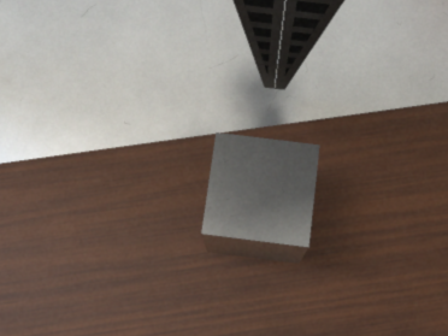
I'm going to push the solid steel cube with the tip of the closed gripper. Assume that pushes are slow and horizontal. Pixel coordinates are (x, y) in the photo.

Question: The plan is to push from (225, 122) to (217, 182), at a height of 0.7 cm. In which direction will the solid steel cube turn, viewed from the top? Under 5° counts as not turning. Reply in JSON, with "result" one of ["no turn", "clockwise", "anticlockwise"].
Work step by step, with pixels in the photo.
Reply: In the photo, it goes mostly down.
The center of mass is at (259, 201). Projected to the push's height, it's at (258, 209).
The push's line passes left of the center of mass.
Pushing down, left of the center of mass, turns it counterclockwise.
Answer: {"result": "anticlockwise"}
